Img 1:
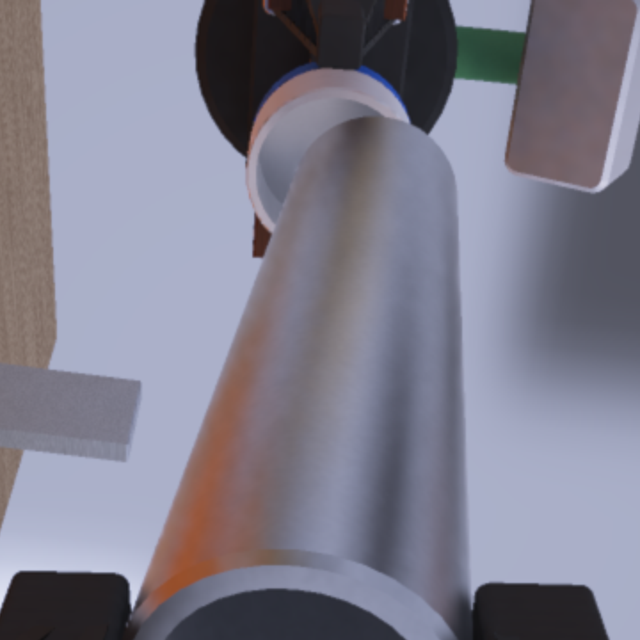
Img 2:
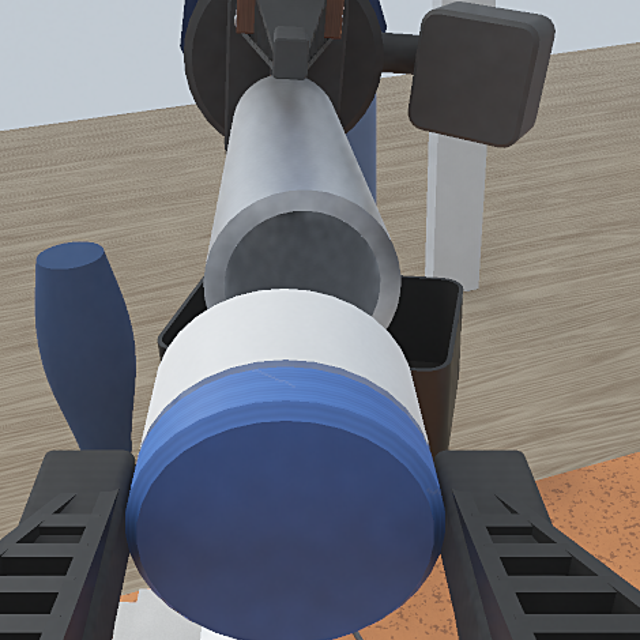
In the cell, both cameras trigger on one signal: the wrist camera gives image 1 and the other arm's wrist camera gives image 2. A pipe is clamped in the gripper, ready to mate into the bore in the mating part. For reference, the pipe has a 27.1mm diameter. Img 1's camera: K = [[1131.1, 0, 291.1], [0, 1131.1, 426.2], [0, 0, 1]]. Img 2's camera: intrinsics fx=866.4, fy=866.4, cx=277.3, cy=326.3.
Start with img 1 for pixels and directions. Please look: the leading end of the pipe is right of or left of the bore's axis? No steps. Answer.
right

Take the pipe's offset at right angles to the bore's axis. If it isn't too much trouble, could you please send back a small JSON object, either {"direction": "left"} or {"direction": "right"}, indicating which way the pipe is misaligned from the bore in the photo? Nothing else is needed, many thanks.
{"direction": "right"}

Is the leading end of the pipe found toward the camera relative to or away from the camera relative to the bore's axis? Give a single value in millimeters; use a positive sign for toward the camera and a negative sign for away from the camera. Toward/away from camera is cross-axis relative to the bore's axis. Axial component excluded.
1.4
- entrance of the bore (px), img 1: (333, 176)
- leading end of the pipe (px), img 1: (373, 199)
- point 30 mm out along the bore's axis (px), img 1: (336, 234)
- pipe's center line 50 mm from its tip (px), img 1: (352, 327)
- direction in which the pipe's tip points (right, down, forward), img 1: [0.12, -0.50, 0.86]
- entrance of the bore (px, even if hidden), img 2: (283, 403)
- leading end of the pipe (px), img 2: (302, 286)
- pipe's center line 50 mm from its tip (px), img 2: (292, 192)
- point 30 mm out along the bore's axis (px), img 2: (282, 291)
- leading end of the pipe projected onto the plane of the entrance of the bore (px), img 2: (306, 359)
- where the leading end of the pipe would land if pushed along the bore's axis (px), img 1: (368, 164)

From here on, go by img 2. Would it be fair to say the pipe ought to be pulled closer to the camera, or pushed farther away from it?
pushed

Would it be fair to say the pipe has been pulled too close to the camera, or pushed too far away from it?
pulled
